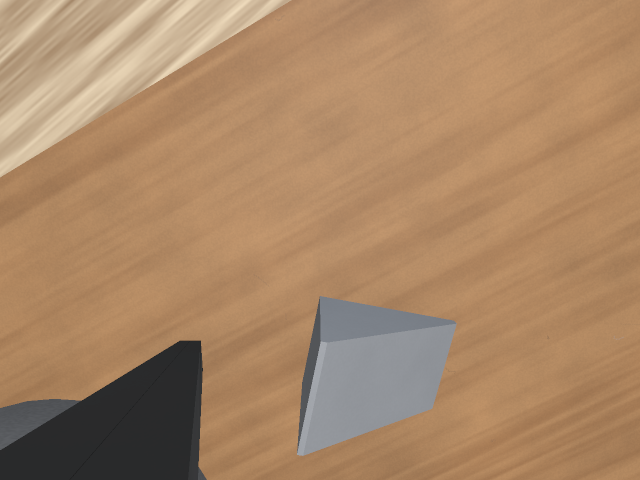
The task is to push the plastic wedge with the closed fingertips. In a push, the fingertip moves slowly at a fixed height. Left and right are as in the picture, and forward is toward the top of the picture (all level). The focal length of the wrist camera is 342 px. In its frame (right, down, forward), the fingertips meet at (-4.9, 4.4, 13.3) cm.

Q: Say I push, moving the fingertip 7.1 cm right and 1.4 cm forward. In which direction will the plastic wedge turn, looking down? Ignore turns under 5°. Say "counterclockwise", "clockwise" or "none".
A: clockwise
